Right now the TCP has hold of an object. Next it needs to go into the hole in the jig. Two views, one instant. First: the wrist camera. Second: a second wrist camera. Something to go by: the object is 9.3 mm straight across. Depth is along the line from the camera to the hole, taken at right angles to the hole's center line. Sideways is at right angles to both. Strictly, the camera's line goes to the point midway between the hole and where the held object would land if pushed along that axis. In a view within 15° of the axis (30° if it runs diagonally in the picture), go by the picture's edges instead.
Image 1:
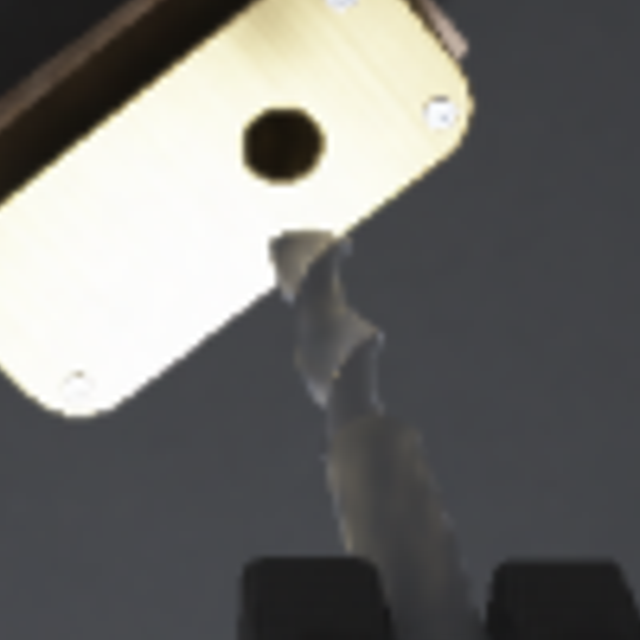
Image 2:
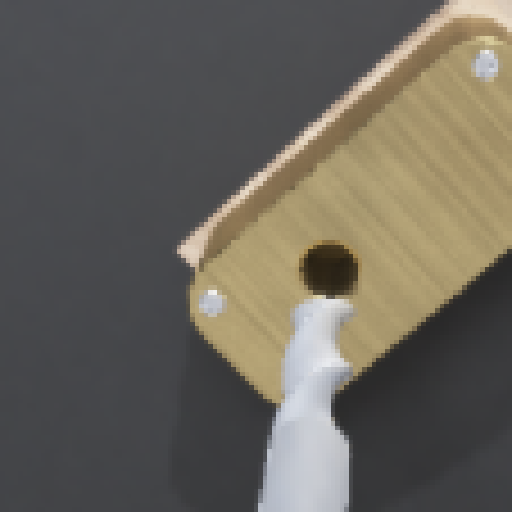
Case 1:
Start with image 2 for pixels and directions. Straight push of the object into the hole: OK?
Not yet. Shift the object 2.1 mm to the far side. Then slide it straight in.
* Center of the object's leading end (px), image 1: (307, 244)
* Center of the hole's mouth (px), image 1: (282, 146)
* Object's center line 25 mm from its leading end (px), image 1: (339, 343)
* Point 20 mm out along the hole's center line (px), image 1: (303, 208)
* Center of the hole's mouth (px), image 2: (329, 271)
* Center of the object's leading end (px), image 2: (324, 312)
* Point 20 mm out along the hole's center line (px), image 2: (324, 313)
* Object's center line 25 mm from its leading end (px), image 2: (317, 377)
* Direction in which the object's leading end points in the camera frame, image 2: [0.00, -0.27, 0.96]
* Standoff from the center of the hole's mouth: 25.6 mm
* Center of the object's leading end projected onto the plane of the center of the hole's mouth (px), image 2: (330, 259)
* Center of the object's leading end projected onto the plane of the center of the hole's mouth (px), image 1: (280, 161)
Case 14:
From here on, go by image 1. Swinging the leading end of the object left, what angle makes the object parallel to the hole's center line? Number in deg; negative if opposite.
0.0
